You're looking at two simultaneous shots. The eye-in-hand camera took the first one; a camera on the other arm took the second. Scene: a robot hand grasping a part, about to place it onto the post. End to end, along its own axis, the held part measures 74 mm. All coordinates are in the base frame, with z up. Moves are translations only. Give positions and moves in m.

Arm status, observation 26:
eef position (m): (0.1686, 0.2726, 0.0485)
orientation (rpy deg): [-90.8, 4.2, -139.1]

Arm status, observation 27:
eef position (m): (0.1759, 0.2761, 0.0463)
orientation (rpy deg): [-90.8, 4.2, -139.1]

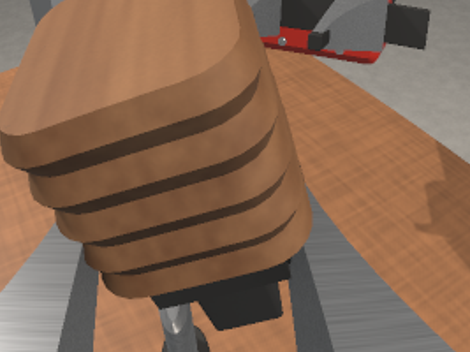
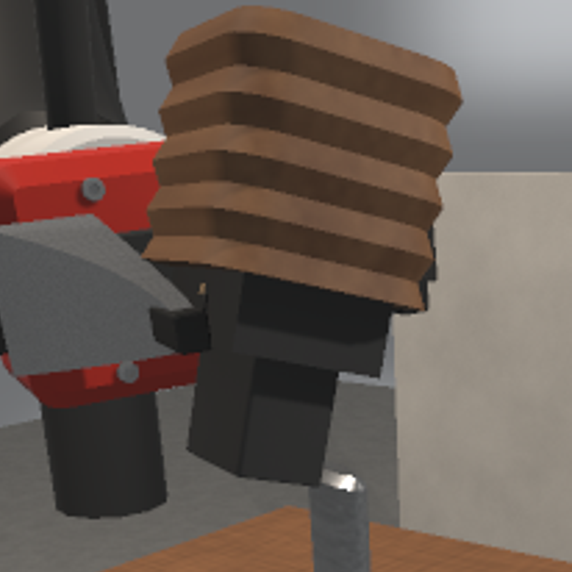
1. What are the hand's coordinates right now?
(0.1759, 0.2761, 0.0463)
